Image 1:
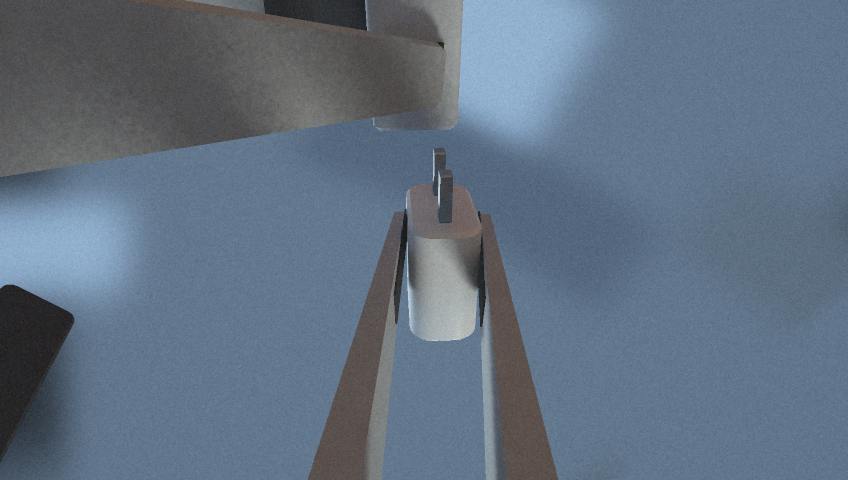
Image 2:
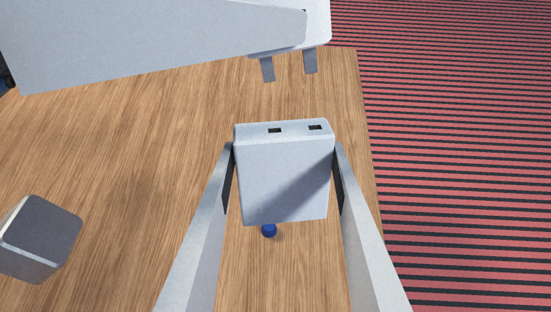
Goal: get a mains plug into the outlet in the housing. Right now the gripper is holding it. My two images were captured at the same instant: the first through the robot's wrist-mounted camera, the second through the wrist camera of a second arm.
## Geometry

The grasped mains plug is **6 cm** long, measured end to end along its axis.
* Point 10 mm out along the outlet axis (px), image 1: [408, 116]
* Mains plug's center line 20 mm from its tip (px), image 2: [284, 38]

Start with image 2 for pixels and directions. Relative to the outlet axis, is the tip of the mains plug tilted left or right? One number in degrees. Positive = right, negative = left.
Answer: +8

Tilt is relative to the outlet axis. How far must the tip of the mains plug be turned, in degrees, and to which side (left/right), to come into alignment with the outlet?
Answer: 8 degrees, left
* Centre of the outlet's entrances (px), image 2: [294, 128]
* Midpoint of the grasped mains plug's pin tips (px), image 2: [290, 76]
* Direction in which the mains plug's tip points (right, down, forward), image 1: [0.01, -0.88, -0.47]

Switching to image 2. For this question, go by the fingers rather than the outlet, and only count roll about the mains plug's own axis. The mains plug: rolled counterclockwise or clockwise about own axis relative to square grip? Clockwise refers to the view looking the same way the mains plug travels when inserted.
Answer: Clockwise
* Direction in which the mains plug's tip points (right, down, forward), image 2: [0.16, 0.79, 0.60]
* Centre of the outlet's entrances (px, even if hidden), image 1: [408, 85]

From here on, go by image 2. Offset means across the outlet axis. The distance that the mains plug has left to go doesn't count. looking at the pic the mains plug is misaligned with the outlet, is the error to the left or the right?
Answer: to the left

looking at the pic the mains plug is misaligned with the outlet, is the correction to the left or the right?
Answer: to the right
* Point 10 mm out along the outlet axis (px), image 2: [295, 112]
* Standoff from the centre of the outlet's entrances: 25.1 mm

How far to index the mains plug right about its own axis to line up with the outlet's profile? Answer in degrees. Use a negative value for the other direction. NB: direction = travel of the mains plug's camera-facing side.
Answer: 0
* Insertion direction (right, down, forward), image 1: [0.01, -0.80, -0.60]

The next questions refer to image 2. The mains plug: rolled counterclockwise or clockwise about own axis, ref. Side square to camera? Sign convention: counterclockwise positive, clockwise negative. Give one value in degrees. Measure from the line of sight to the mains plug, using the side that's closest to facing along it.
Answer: +5
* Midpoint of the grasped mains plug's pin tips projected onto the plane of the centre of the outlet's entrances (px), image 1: [444, 86]
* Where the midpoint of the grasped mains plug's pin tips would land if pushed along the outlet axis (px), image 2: [290, 119]
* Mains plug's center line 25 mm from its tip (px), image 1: [440, 227]

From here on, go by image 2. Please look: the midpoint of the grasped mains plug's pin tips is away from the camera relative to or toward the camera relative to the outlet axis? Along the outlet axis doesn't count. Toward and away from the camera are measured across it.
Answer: Away

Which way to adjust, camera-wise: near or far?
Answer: Near.
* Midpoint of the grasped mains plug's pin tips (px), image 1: [442, 160]

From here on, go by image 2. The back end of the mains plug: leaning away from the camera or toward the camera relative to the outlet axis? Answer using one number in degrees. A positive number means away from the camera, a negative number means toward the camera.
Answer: -2

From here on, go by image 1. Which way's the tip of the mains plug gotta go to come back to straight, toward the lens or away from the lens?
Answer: Toward
